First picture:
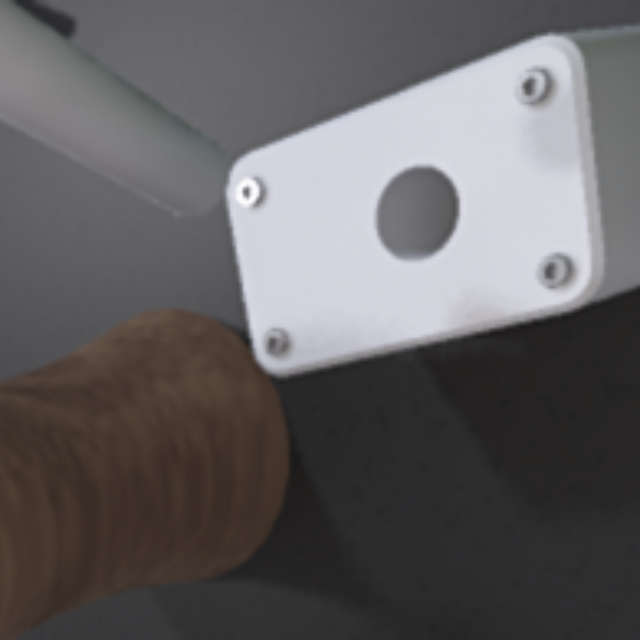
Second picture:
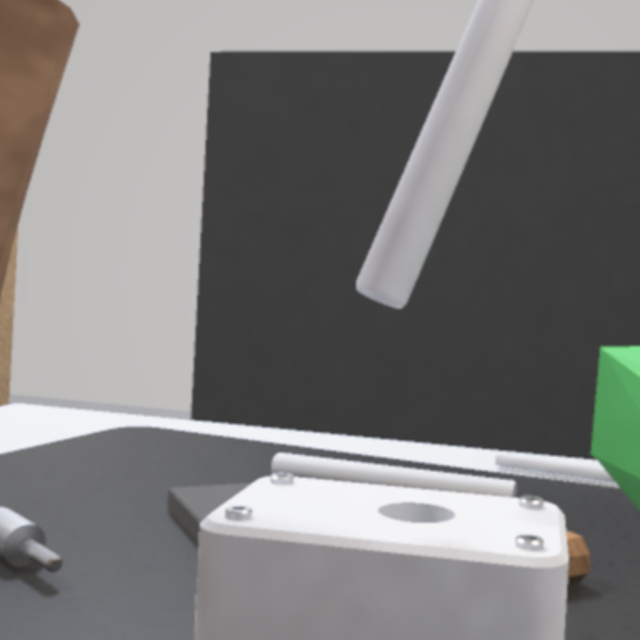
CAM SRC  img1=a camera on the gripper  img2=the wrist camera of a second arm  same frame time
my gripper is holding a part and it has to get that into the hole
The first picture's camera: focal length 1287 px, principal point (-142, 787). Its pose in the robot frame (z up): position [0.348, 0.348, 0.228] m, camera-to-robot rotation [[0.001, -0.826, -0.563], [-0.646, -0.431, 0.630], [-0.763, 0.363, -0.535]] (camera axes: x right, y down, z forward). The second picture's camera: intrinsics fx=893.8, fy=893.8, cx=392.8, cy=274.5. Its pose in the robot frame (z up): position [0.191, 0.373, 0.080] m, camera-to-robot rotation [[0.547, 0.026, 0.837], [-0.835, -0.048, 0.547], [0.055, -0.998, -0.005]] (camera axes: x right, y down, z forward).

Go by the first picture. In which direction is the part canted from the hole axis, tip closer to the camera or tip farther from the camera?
Farther
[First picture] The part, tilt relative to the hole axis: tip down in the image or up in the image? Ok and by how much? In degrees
Down, 15°
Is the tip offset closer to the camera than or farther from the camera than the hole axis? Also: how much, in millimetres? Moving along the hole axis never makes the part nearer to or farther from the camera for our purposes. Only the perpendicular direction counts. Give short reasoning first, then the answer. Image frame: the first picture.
The first picture: tip at (198, 180), hole at (416, 214)
The second picture: tip at (379, 298), hole at (416, 512)
Let g be the gap along the axis, d the offset away from the first picture's camera, and s the offset downward in the first picture
s ≈ -9.8 mm
In the first picture it looks 25.5 mm out along the axis: 0.49 g + 0.87 d + 0.04 s = 25.5
In the second picture it looks 35.2 mm out along the axis: 0.97 g + 0.06 d - 0.25 s = 35.2
Solving: g = 33.1 mm, d = 11.1 mm
Answer: Farther, 11.1 mm
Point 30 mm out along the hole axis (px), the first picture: (292, 243)
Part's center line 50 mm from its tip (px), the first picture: (11, 66)
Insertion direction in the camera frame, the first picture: [0.76, -0.36, 0.53]
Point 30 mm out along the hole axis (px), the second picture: (427, 323)
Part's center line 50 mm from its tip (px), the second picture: (486, 47)
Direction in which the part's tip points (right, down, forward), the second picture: [-0.39, 0.91, -0.17]
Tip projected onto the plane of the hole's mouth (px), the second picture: (368, 490)
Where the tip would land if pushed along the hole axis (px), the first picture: (340, 155)
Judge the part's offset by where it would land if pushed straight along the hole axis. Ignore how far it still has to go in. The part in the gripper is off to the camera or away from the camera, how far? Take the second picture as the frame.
Away from the camera, 12.4 mm.
